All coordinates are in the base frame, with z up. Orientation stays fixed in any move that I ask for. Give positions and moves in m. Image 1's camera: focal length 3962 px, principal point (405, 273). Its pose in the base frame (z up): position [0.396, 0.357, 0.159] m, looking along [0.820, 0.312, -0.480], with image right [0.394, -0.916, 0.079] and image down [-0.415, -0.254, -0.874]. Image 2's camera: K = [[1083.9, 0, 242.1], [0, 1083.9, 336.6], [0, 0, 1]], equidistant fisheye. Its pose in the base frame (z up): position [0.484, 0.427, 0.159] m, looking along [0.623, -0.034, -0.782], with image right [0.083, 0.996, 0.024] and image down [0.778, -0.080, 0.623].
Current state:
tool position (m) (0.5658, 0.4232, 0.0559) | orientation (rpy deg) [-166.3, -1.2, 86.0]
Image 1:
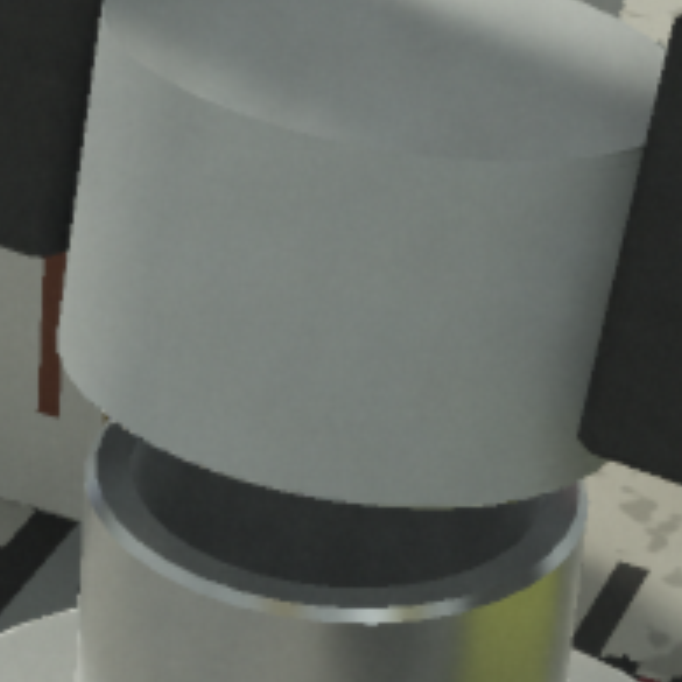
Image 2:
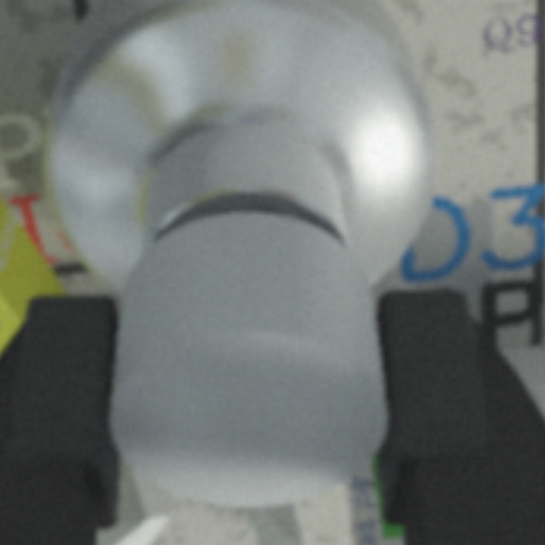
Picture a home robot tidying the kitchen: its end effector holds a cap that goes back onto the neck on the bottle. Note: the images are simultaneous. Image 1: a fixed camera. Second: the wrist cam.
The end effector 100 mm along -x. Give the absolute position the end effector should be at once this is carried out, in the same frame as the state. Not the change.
(0.4658, 0.4232, 0.0559)
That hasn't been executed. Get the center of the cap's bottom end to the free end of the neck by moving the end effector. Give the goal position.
(0.5660, 0.4232, 0.0499)
